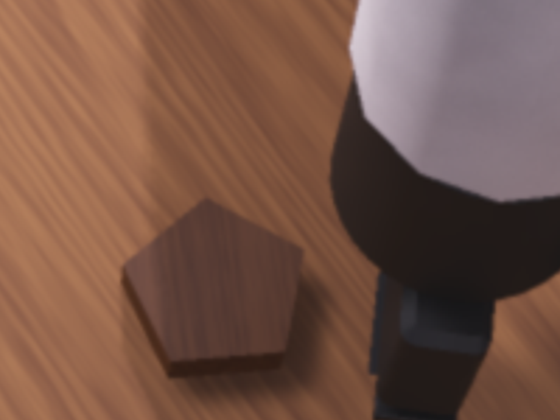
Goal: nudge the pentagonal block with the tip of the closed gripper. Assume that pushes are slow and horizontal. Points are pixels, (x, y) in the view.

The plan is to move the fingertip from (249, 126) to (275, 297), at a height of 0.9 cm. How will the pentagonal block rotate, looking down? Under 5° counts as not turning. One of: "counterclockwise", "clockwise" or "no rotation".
clockwise
